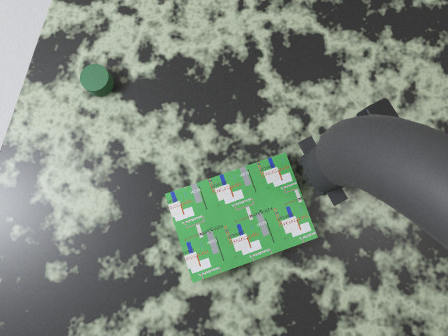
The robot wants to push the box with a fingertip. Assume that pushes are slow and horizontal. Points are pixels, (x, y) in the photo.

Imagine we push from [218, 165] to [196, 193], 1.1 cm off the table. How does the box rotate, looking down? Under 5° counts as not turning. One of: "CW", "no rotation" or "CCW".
CCW
